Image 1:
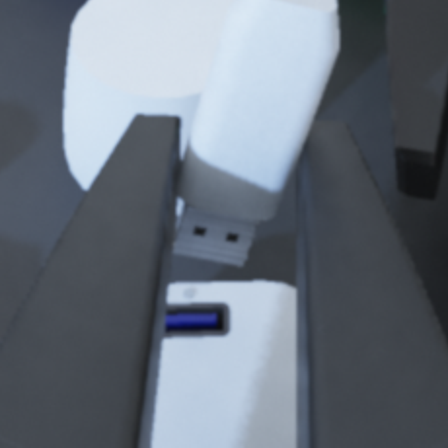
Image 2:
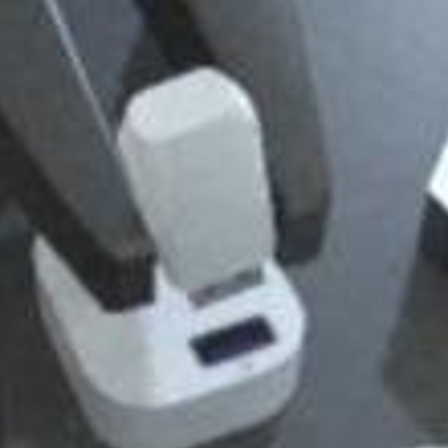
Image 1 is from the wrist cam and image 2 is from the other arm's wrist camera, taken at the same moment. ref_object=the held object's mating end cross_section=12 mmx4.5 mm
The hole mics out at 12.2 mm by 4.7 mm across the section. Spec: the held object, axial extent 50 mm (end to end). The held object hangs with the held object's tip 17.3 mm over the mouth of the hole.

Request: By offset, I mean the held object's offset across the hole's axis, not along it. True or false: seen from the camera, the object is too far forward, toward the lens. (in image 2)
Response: True
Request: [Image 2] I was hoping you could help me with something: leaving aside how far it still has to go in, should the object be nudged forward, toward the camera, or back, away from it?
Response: back
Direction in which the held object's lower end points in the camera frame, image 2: [0.19, 0.47, 0.86]
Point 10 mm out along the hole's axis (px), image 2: (236, 303)
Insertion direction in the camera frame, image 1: [-0.10, 0.79, 0.61]
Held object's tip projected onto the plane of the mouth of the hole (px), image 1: (204, 313)
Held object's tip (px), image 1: (207, 250)
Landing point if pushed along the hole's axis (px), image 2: (221, 351)
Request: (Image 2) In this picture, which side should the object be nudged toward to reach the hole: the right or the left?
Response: It should be nudged toward the right.
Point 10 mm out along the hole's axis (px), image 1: (189, 284)
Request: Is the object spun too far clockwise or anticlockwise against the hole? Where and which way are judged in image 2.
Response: clockwise
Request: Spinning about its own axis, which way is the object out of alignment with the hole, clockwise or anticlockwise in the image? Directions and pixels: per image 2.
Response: It's out clockwise.
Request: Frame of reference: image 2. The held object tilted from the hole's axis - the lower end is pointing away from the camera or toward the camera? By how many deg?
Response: Away, 14.0°
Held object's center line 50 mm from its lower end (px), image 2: (180, 105)
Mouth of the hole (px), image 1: (188, 320)
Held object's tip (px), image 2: (225, 285)
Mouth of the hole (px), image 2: (233, 340)
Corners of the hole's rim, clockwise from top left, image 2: (193, 342), (260, 318), (273, 339), (205, 363)
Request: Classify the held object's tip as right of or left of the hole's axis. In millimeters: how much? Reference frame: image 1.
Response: Right, 2.8 mm
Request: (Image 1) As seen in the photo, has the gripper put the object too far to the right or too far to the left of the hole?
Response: It has put it too far to the right.
